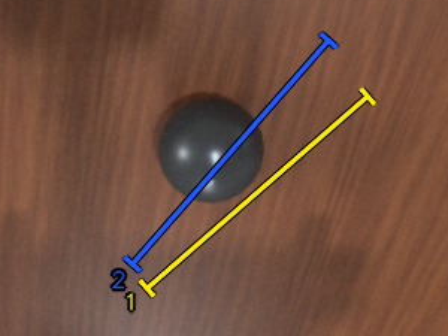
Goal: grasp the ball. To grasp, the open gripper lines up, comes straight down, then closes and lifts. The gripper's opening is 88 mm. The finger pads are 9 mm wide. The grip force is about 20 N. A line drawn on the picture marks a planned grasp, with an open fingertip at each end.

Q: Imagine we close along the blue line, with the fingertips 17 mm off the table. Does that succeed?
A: Yes.
